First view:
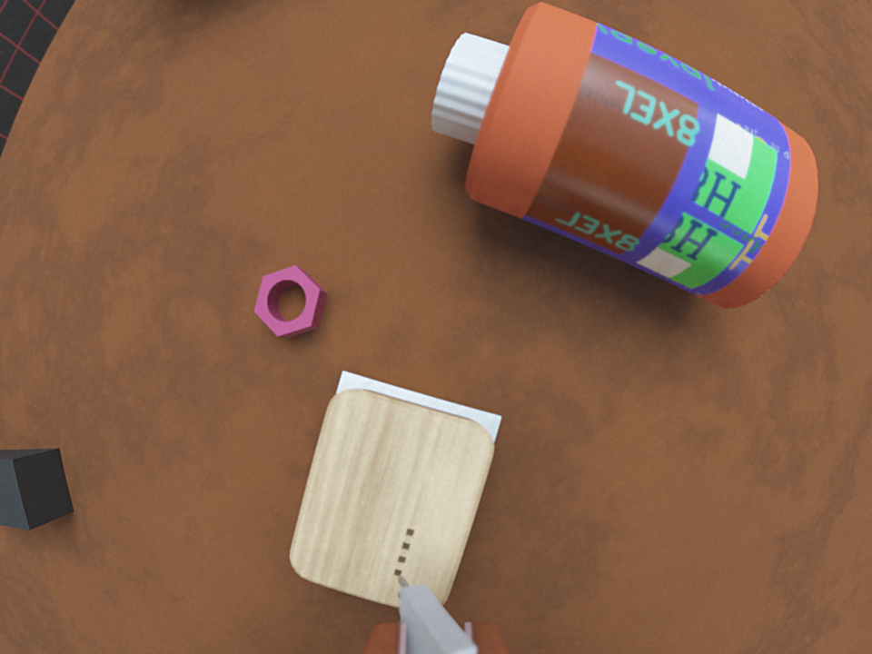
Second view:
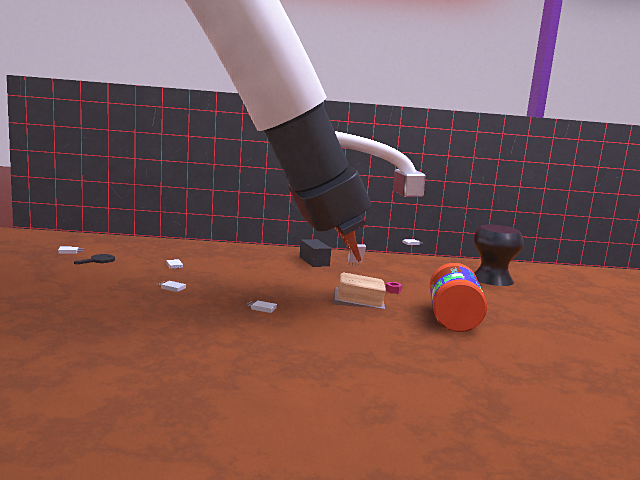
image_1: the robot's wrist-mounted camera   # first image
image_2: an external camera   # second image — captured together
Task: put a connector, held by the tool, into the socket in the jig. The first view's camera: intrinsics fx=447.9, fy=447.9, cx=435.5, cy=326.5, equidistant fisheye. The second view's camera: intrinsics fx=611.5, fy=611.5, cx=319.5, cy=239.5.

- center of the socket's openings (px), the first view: (403, 553)
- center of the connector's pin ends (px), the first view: (400, 601)
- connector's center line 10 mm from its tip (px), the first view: (418, 628)
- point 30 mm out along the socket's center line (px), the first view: (394, 615)
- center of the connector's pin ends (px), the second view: (353, 266)
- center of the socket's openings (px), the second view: (354, 281)
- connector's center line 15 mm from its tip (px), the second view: (356, 255)
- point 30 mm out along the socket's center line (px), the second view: (359, 254)
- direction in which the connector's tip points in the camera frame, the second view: [-0.16, 0.80, 0.58]
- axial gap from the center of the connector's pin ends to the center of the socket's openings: 16.1 mm
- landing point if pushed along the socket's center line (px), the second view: (350, 280)
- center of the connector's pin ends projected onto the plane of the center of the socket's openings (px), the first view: (404, 570)

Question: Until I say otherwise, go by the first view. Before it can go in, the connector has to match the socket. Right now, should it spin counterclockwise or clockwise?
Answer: clockwise

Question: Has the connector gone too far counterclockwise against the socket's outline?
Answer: Yes

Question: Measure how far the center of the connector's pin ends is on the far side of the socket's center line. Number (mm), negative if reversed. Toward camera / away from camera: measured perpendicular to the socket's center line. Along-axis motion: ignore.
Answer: +4.3

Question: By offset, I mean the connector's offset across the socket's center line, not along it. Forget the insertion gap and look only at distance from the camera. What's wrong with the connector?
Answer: Too far from the camera.

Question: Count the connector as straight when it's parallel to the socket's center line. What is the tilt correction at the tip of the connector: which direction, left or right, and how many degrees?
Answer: Right, 21.4°

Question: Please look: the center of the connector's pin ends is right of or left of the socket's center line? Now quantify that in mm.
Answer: 0.8 mm right

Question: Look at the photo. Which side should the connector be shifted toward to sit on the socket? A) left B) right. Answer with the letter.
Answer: A

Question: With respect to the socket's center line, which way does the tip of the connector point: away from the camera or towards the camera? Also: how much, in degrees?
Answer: 2.6° towards

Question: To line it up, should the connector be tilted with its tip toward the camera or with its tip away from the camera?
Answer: Tilt it 2.6° with its tip away from the camera.

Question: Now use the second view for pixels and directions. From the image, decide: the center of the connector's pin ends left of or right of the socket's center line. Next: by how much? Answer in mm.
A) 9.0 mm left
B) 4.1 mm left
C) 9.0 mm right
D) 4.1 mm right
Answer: B

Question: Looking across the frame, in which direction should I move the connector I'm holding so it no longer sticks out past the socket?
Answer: To the right.
